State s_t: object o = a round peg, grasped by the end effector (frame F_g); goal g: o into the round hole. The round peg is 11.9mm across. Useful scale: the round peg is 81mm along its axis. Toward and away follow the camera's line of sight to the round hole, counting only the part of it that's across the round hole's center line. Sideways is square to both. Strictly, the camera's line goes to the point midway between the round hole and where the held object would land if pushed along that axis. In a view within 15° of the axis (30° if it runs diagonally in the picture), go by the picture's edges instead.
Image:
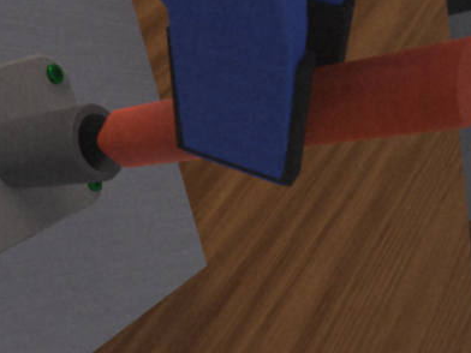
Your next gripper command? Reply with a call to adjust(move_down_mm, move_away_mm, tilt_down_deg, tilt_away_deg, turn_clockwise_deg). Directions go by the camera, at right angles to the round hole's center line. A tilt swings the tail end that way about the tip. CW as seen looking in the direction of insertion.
adjust(0.0, 0.1, 0, 2, 0)
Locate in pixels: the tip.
(104, 142)
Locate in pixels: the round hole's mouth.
(99, 143)
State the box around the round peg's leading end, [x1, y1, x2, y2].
[97, 133, 110, 151]
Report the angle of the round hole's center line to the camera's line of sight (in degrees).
43 degrees
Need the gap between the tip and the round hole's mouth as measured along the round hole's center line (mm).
2 mm
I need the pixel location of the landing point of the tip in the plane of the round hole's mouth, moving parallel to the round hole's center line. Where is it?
(99, 143)
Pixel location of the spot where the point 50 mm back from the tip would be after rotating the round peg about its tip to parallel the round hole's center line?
(295, 113)
